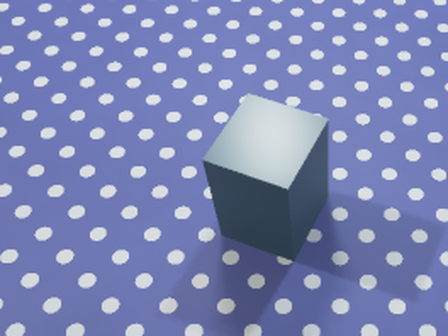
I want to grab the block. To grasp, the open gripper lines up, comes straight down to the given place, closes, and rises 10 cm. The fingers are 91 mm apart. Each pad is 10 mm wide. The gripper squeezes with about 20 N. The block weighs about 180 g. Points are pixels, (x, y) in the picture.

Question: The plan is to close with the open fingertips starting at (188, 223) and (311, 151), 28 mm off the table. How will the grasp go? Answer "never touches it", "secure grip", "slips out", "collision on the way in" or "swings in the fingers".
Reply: secure grip
